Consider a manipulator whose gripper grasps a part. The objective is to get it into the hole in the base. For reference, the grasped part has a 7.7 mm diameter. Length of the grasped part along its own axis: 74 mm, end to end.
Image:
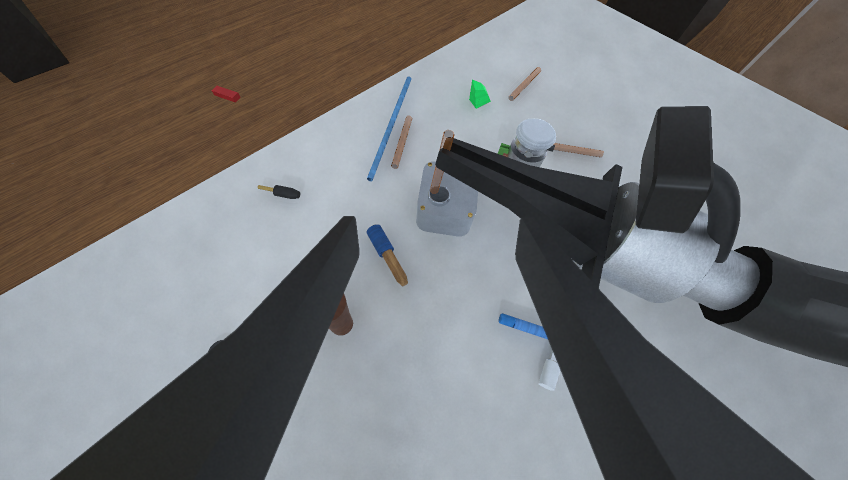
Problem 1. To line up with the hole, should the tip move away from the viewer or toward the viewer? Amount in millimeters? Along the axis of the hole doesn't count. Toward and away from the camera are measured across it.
Toward, 1.2 mm

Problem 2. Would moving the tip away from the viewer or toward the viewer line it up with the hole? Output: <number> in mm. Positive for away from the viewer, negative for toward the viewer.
-1.2

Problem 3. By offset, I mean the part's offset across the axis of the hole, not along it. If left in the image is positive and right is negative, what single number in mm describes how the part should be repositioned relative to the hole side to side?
-5.3 mm

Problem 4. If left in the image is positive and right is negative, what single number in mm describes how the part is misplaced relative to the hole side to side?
+5.3 mm

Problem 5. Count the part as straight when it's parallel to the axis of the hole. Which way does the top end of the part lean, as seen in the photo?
Right

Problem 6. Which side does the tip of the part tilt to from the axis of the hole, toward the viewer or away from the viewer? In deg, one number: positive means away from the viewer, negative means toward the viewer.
4.2

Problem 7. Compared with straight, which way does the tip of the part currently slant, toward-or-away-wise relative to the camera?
Away from the camera

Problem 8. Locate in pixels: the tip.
[434, 190]

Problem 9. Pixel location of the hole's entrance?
[439, 194]

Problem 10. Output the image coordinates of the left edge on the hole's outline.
[430, 192]

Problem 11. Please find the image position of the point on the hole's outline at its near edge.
[438, 201]

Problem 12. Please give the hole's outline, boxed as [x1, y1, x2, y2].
[429, 186, 449, 202]

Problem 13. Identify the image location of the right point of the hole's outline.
[449, 195]

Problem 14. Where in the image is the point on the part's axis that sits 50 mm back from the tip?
[443, 155]

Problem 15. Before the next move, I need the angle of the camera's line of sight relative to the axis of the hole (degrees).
35.8°

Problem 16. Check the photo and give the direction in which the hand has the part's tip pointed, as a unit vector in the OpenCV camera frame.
[-0.11, 0.38, 0.92]

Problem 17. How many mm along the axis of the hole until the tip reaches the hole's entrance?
2.4 mm

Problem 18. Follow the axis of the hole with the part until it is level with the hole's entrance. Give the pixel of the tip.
[433, 192]
